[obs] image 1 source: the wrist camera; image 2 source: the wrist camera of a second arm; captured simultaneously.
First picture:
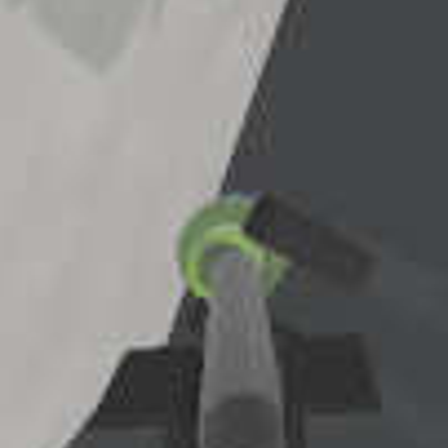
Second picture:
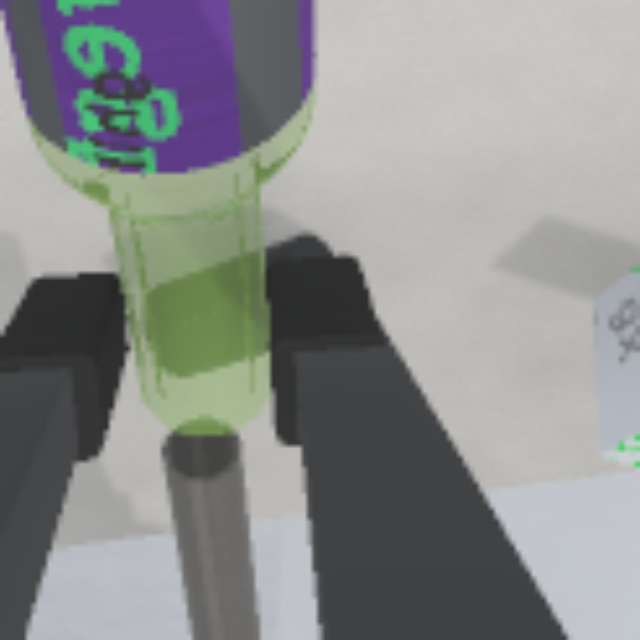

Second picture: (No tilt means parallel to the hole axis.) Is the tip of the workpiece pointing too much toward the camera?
No

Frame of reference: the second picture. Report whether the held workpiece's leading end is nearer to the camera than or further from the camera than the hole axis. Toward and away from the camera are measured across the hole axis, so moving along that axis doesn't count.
nearer

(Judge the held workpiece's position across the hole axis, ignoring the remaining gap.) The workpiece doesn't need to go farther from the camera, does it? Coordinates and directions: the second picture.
Yes, it does.
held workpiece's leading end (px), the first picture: (234, 272)
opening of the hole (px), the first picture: (222, 268)
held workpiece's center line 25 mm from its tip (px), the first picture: (235, 288)
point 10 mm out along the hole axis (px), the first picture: (220, 272)
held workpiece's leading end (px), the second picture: (201, 449)
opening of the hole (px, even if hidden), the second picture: (206, 381)
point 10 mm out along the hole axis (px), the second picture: (213, 434)
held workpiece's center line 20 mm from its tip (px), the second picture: (215, 551)
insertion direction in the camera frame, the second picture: [-0.08, -0.64, -0.77]
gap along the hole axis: 9 mm
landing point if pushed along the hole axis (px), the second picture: (194, 400)
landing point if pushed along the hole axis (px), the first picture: (236, 268)

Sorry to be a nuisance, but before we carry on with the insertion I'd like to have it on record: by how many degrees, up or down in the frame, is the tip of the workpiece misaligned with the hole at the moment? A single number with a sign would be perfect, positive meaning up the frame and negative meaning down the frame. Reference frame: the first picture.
+2°

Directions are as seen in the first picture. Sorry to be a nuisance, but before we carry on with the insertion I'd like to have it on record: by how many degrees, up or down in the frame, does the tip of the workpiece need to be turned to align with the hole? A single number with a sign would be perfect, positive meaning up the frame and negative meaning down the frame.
-2°
